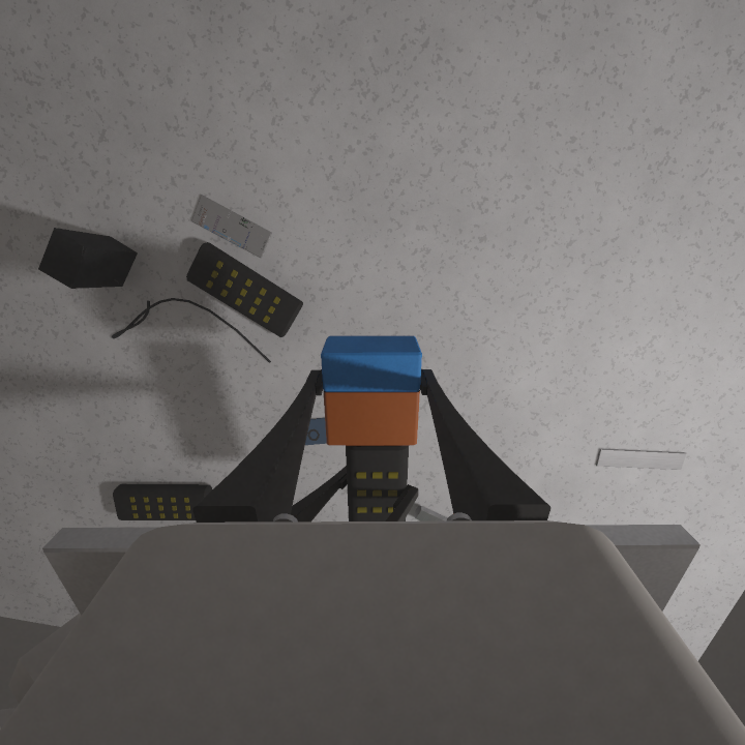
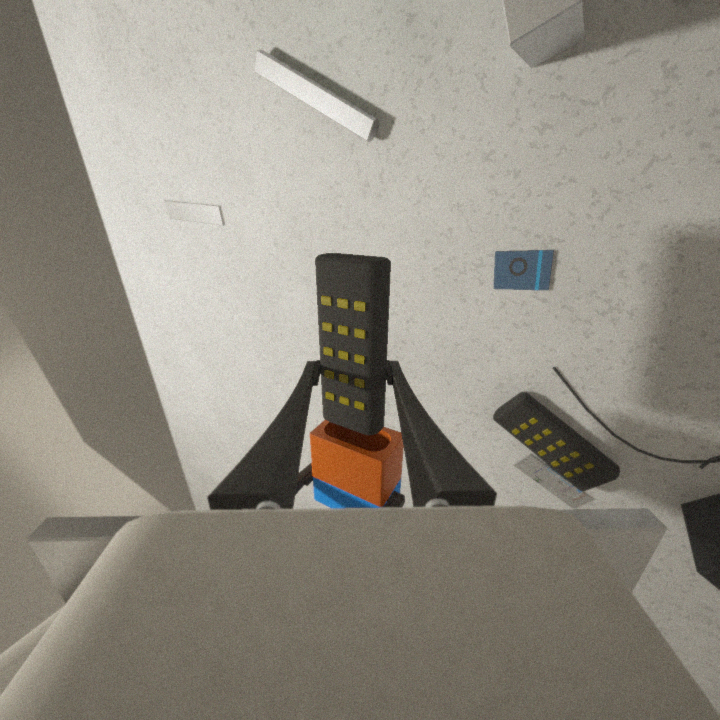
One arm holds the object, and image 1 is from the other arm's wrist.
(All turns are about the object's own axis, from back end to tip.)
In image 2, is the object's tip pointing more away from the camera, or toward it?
Away
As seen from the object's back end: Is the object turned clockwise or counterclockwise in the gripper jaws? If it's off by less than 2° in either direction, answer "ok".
Clockwise
